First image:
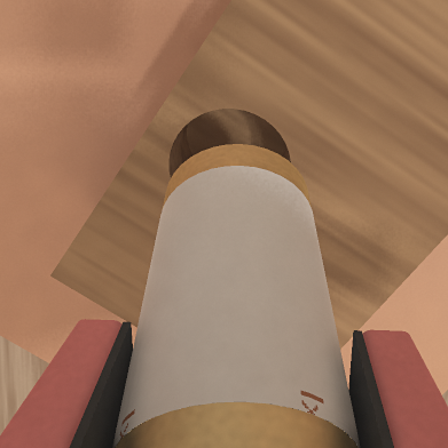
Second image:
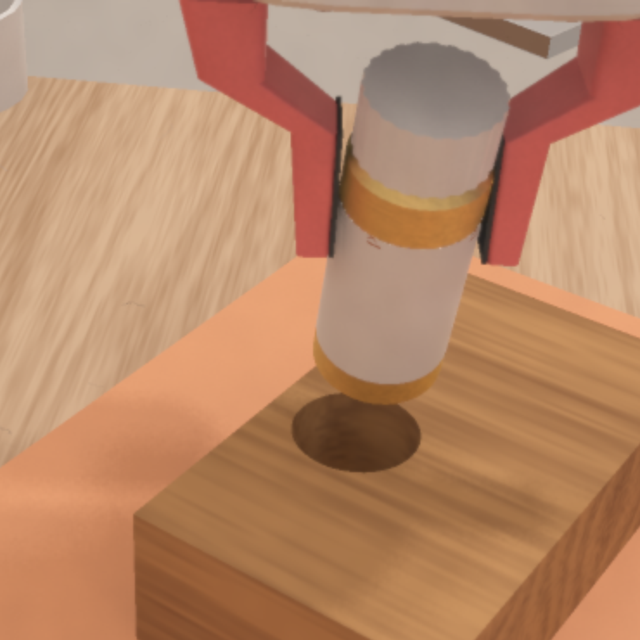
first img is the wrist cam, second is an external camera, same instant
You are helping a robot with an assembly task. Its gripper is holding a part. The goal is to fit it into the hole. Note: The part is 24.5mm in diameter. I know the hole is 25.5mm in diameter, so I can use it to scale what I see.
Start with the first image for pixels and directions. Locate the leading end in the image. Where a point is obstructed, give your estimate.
x=237, y=196
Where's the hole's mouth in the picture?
x=229, y=167
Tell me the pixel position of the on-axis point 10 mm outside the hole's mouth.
x=225, y=187
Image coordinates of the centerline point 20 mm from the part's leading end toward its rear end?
x=237, y=289
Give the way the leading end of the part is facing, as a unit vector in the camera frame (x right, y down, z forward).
[0.00, -0.51, 0.86]
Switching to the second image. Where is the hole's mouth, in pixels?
x=356, y=431
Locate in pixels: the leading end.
x=375, y=360
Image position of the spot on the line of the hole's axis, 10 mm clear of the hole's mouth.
x=359, y=390
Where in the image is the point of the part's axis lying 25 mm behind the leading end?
x=396, y=268
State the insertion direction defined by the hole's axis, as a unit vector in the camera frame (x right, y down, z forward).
[-0.03, 0.79, 0.61]
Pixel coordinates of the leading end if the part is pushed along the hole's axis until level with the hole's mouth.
x=368, y=428
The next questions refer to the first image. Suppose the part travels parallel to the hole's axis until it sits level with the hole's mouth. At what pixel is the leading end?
x=241, y=163
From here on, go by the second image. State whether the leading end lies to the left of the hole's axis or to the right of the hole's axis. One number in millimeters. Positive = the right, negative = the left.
+2.4
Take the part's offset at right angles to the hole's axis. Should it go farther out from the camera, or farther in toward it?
Farther in toward the camera, 1.3 mm.
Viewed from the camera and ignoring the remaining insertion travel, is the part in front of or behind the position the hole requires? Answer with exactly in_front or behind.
behind
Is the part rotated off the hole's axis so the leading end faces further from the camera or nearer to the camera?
further
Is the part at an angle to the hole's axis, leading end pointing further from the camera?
yes
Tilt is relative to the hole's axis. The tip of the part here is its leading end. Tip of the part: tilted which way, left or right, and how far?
4° to the left
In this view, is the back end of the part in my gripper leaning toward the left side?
No
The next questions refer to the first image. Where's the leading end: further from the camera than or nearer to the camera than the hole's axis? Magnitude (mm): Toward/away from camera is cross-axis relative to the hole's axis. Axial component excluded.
1.4 mm nearer
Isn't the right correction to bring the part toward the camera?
No
